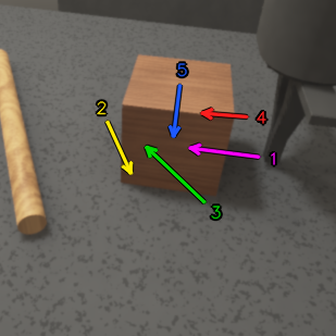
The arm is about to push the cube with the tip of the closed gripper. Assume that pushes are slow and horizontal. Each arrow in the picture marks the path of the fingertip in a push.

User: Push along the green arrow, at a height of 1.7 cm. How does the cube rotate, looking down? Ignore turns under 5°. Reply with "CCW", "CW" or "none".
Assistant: CW
